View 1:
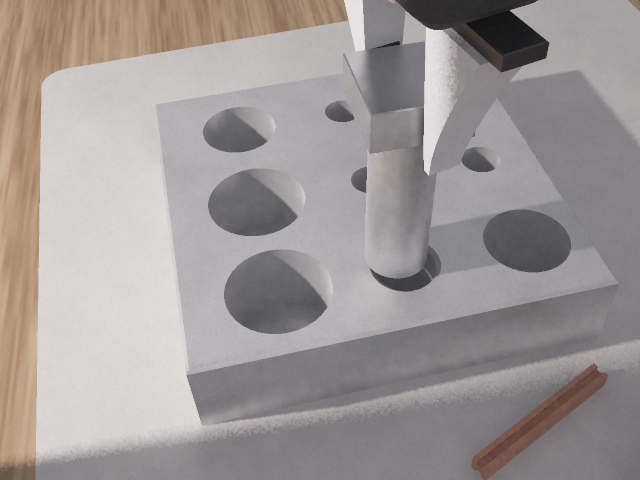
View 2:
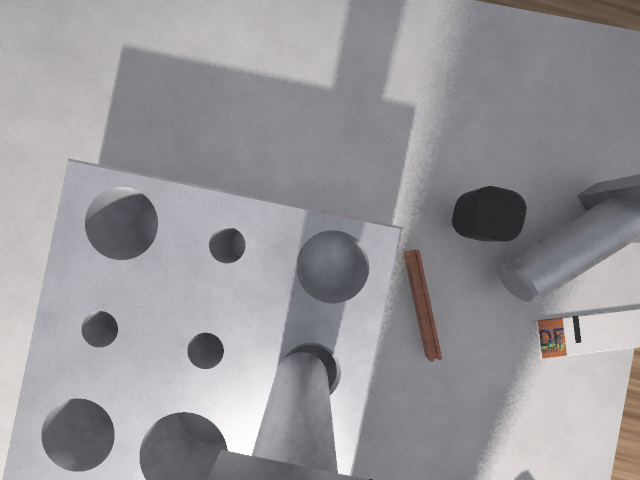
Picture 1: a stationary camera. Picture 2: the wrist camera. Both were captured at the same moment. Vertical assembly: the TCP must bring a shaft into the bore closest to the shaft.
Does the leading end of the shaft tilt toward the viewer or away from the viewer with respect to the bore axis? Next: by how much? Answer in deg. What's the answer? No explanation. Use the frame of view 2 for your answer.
Away, 1°
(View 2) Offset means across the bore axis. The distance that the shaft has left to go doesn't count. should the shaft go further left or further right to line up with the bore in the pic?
further right
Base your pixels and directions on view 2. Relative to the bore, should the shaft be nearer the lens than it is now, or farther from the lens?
Nearer
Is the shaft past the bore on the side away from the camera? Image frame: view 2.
Yes
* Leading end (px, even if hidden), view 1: (395, 257)
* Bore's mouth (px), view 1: (405, 264)
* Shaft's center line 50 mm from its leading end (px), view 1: (401, 177)
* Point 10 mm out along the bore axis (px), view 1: (406, 249)
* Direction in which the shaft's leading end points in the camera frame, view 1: [0.02, 0.68, 0.73]
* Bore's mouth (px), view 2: (311, 372)
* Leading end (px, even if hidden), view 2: (301, 376)
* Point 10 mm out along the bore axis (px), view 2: (310, 382)
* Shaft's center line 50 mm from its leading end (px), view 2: (295, 445)
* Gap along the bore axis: 0.4 mm
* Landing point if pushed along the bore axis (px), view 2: (301, 376)
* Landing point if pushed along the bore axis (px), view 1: (395, 258)
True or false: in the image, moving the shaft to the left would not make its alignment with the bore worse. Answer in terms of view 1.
False
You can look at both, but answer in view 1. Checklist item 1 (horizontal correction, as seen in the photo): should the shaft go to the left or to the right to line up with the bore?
Right
